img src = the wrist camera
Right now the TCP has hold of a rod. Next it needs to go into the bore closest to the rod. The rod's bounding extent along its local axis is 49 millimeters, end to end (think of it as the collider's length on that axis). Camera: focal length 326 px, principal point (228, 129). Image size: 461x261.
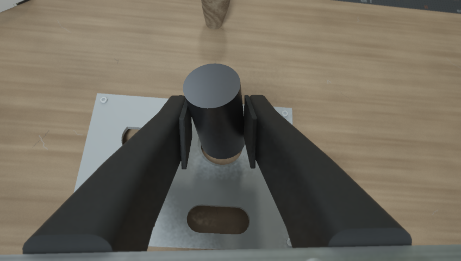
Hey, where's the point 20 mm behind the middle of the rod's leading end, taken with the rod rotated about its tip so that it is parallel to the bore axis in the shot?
(226, 124)
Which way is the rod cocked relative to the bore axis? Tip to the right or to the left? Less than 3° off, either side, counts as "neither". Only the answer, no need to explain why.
right
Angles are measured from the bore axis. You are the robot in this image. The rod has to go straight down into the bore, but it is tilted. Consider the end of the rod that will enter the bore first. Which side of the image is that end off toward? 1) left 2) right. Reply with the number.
2
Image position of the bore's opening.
(222, 143)
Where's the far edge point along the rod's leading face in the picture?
(227, 120)
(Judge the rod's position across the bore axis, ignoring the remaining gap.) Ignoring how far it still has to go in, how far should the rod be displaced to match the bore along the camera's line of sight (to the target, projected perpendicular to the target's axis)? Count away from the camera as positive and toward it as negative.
+3.4 mm
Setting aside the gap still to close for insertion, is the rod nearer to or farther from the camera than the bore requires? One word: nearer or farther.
nearer
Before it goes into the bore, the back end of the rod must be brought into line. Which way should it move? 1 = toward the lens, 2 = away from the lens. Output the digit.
1
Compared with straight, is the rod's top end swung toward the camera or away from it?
The top end is swung away from the camera.
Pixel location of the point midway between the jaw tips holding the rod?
(217, 116)
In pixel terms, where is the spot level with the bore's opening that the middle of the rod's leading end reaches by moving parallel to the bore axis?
(221, 148)
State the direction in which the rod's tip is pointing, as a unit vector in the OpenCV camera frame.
[0.10, 0.53, 0.84]
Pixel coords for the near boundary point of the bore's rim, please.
(218, 163)
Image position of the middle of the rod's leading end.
(223, 138)
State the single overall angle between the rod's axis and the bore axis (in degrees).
13
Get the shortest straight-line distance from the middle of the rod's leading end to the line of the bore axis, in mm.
3.4
